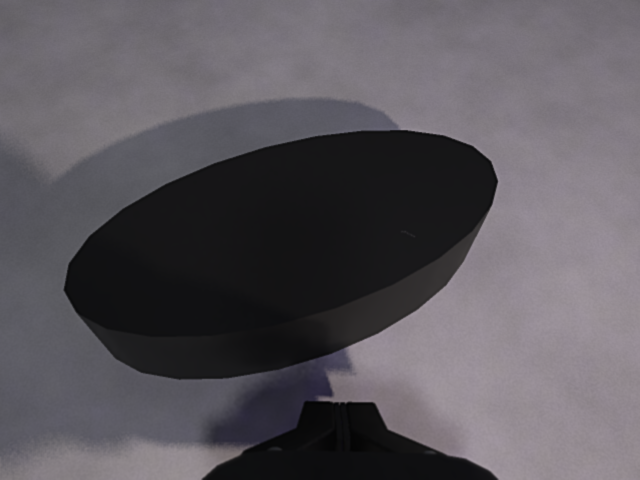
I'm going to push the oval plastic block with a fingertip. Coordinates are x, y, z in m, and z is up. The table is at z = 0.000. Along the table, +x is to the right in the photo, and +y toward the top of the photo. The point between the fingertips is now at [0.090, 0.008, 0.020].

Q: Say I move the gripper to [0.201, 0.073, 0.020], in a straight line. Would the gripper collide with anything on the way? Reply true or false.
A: false
